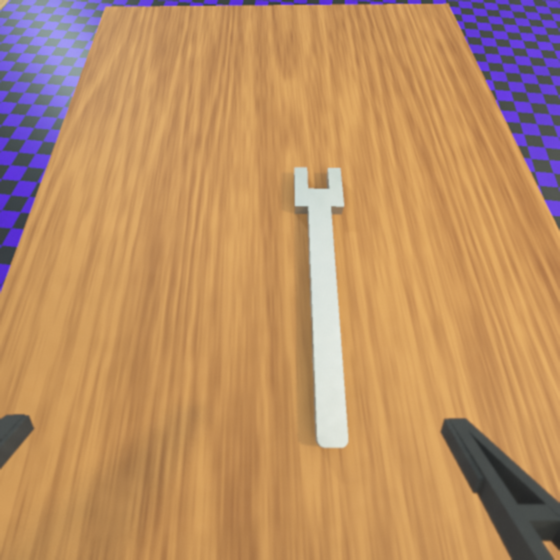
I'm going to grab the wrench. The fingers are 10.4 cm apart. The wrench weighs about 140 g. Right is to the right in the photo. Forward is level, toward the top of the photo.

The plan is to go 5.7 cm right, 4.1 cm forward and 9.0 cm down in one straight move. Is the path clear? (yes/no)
no
